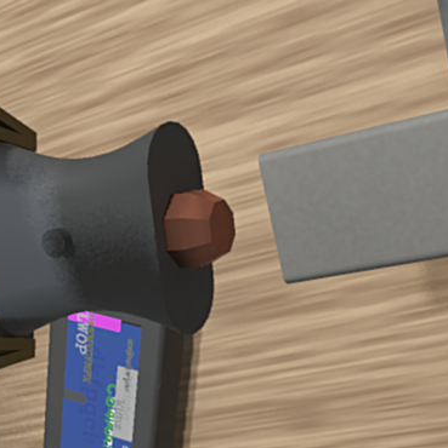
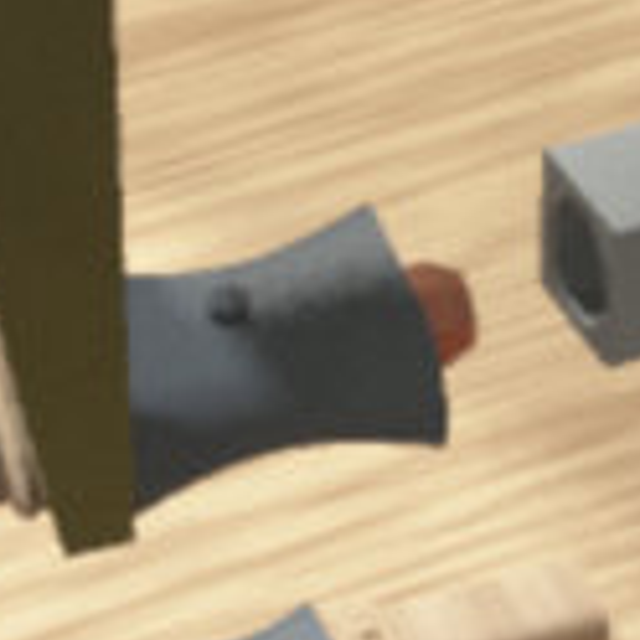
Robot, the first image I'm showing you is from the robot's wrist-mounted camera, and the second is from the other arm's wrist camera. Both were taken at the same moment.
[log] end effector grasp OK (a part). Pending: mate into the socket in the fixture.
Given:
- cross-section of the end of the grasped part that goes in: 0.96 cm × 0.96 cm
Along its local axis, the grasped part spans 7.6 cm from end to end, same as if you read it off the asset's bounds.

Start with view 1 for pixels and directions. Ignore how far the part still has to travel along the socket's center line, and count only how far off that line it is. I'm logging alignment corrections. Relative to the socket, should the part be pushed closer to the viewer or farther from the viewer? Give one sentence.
It should be pushed closer to the viewer.

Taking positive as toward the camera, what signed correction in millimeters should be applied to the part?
+2.0 mm

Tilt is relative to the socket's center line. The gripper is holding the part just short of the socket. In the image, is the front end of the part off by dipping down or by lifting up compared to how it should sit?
down

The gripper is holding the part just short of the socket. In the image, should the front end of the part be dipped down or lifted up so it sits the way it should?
up
